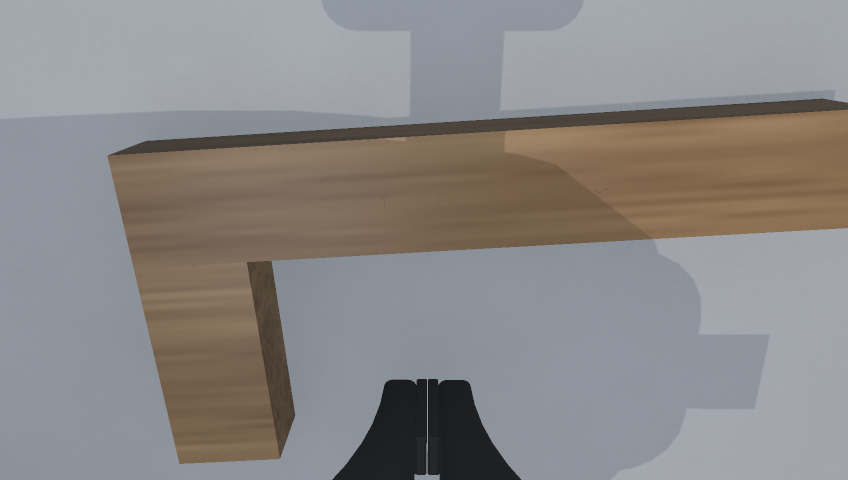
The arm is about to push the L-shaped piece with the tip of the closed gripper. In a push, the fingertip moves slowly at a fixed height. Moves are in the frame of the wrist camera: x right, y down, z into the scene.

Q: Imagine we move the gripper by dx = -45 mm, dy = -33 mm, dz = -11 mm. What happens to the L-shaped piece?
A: It slides, and turns clockwise by about 20° (seen from above).
